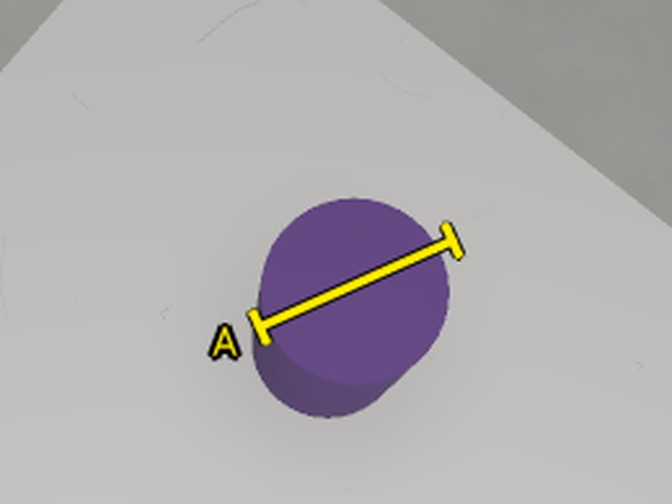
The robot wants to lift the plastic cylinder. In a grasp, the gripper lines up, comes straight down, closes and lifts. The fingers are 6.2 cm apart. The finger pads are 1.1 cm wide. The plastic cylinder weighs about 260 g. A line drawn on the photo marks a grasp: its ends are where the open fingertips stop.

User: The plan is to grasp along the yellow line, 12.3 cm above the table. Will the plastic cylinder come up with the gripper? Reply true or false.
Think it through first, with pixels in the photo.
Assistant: Open fingertips: [259, 327] and [452, 240]
Way in: clear.
Between the pads: nothing. They close 0.8 cm short of it.
Answer: false
